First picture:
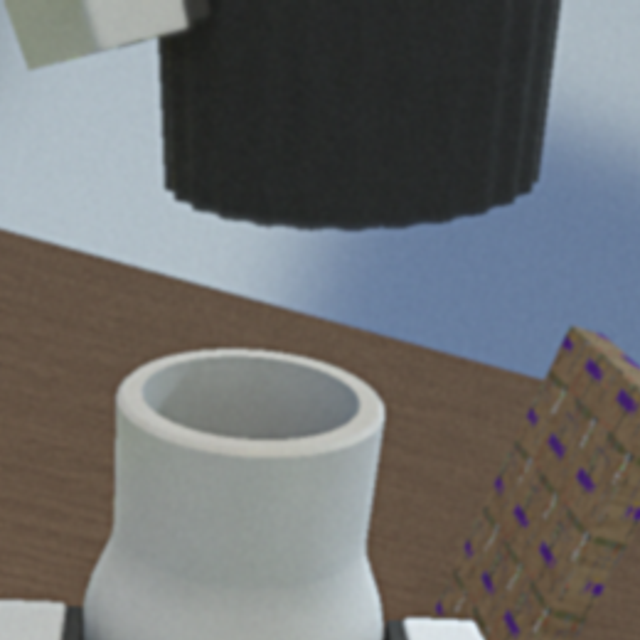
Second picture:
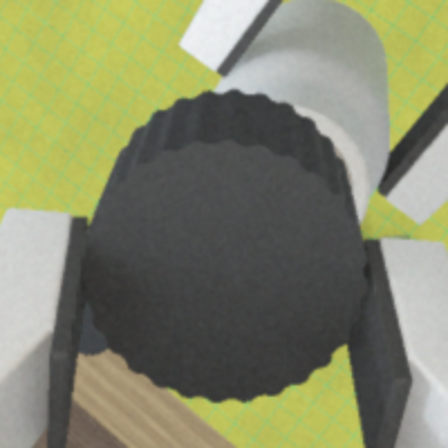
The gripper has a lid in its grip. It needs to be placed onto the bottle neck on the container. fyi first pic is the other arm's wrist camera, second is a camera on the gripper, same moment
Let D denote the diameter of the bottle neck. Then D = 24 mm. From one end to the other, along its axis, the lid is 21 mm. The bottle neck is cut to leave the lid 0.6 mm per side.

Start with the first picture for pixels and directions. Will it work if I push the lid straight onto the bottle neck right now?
No. Swing the lid's rear end 4.6° right and 3.1° away from the camera, pivoting on its leading end. Shift the lid 6 mm left. Then push it straight on.
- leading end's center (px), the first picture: (347, 173)
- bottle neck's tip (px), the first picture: (250, 395)
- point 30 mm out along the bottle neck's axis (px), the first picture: (281, 29)
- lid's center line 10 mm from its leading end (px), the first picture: (352, 39)
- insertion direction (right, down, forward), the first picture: [-0.03, 0.85, 0.52]
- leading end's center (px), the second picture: (228, 208)
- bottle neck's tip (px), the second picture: (281, 189)
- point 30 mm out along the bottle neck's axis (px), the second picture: (259, 274)
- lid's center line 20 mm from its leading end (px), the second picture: (222, 275)
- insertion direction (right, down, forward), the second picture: [0.19, -0.31, 0.93]
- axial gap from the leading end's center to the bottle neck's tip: 20 mm
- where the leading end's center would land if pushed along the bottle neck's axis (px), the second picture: (246, 160)
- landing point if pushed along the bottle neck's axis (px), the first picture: (320, 399)
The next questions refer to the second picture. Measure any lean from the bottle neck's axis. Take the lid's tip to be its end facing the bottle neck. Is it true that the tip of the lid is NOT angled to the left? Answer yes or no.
no
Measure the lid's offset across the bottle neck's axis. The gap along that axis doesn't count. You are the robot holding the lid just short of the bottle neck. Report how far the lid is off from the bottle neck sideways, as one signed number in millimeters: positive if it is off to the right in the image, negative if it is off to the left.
-6 mm
